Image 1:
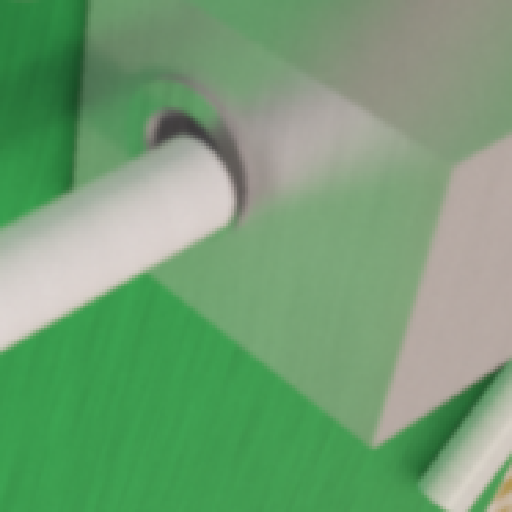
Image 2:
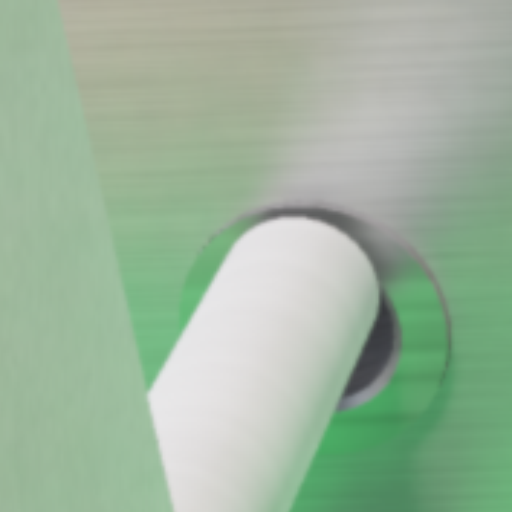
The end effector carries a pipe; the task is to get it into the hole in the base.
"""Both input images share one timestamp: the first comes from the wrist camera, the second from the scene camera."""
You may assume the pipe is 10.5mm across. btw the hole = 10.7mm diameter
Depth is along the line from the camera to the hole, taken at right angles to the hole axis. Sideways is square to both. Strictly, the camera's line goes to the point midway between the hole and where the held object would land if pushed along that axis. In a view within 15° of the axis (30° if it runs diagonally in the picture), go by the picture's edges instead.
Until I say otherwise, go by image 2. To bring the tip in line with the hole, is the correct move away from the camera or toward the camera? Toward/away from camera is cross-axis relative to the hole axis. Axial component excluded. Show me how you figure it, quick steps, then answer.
Image 2: tip at (300, 290), hole at (313, 332)
Image 1: tip at (197, 182), hole at (184, 160)
Let g be the gap along the axis, d the offset away from image 2's camera, and s the offset to the right in image 2
s ≈ -2.1 mm
In image 2 it looks -2.0 mm out along the axis: 0.43 g + 0.9 d + 0.01 s = -2.0
In image 1 it looks -0.2 mm out along the axis: 0.8 g + 0.05 d + 0.59 s = -0.2
Solving: g = 1.5 mm, d = -2.9 mm
Final answer: away
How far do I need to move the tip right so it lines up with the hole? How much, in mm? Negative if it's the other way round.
2.1
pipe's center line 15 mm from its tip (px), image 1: (88, 241)
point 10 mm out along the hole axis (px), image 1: (113, 195)
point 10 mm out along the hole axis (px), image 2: (280, 388)
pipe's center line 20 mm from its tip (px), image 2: (240, 408)
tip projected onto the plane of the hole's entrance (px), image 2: (305, 282)
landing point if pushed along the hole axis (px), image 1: (208, 177)
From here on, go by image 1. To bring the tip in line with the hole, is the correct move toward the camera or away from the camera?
away
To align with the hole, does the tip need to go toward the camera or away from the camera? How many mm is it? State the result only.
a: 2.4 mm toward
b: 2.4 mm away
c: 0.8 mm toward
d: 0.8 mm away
b
